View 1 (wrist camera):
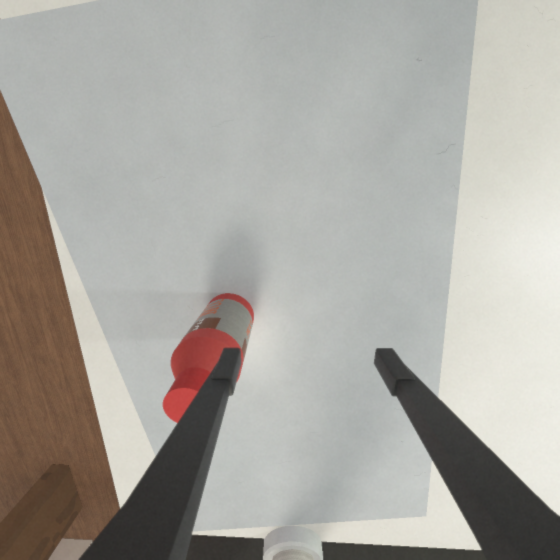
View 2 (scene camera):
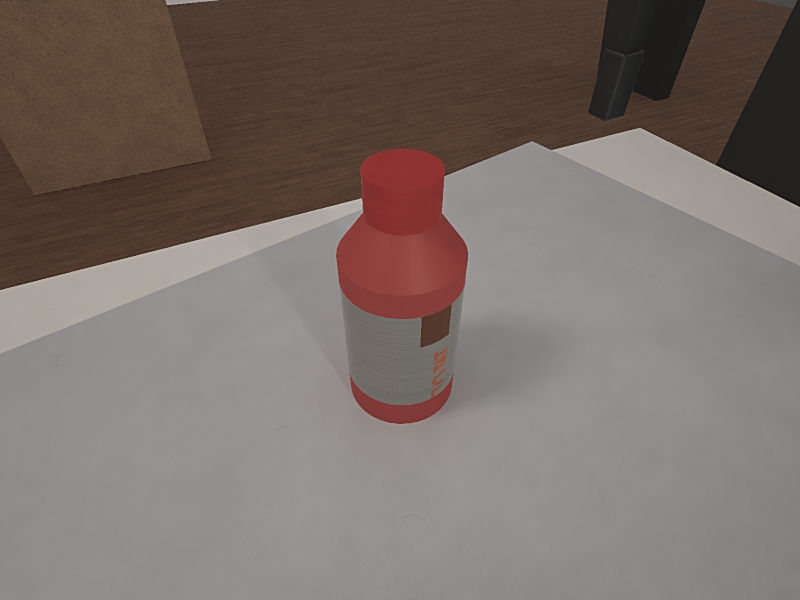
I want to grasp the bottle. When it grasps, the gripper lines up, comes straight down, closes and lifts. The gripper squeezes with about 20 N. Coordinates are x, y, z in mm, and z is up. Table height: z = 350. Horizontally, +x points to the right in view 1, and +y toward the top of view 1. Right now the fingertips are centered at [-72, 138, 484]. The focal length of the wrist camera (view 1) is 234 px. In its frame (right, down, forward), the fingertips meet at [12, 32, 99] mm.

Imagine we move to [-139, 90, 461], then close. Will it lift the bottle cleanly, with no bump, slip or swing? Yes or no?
Yes
